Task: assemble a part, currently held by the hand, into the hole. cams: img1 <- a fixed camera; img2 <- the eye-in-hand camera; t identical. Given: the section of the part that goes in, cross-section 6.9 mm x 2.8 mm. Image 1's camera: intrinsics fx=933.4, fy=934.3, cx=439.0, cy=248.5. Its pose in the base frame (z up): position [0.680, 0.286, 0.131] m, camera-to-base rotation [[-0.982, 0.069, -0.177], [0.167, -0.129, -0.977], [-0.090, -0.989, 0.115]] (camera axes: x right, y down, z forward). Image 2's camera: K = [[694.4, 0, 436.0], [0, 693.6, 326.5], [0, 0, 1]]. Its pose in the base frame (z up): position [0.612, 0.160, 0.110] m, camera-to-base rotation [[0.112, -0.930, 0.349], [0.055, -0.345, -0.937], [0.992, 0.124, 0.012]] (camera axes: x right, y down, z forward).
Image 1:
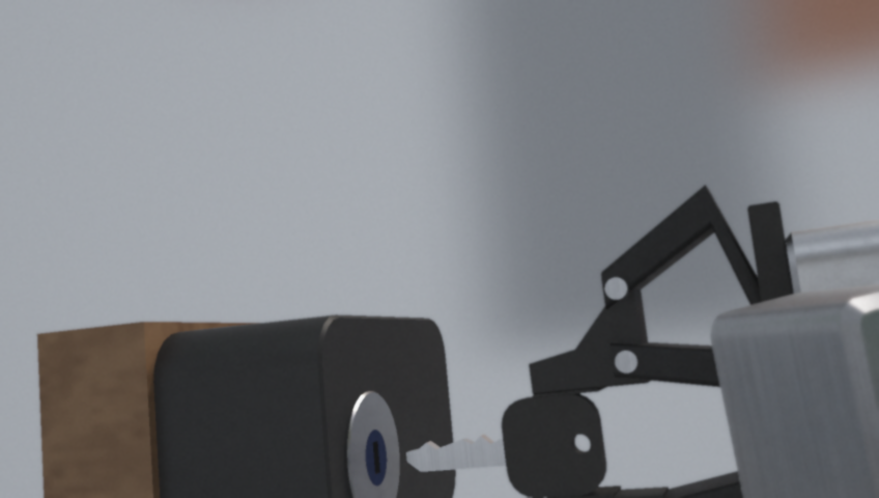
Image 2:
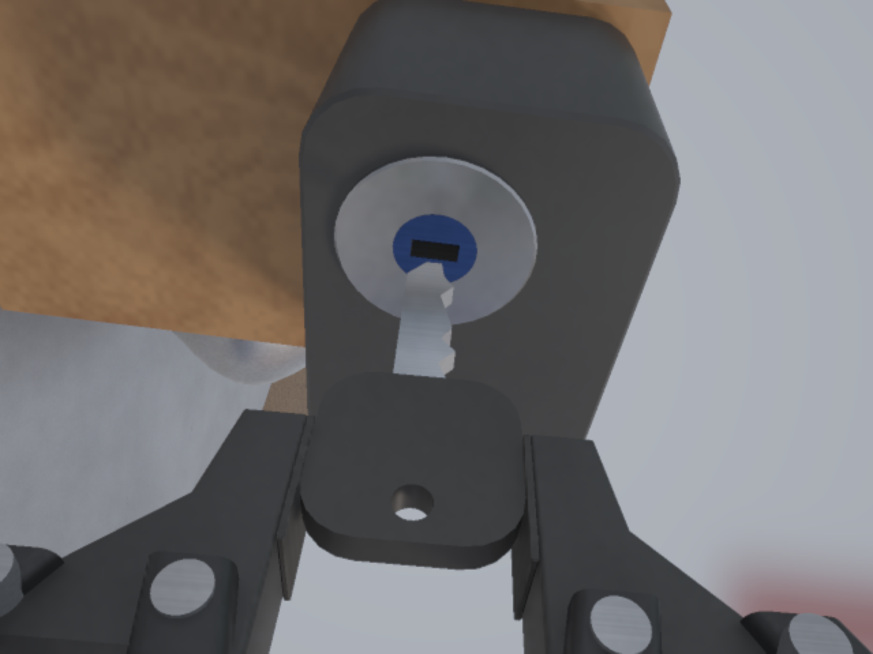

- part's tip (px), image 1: (409, 456)
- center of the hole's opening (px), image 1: (376, 457)
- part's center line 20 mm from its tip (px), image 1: (492, 449)
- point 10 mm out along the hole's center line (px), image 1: (416, 455)
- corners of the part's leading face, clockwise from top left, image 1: (406, 452), (410, 450), (411, 459), (407, 461)
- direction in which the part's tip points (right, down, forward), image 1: [-0.93, 0.14, 0.34]
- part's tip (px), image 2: (433, 271)
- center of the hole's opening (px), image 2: (434, 250)
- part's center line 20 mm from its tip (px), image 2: (424, 369)
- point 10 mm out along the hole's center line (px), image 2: (429, 291)
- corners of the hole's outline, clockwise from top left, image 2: (411, 238), (460, 244), (457, 262), (409, 256)
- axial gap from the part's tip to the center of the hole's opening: 9.3 mm
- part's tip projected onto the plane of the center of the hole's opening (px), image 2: (438, 233)
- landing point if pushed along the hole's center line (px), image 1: (371, 458)

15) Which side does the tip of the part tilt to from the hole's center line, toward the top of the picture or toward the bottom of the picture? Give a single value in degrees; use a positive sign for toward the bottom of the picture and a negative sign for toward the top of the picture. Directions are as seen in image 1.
0.9

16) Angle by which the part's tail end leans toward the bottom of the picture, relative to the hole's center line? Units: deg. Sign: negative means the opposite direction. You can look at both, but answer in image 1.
-0.9

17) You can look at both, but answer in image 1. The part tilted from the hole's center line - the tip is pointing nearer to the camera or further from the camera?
further

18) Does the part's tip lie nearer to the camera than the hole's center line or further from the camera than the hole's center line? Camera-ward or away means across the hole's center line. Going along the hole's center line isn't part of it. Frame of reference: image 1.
nearer

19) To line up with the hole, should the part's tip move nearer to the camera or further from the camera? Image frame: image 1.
further
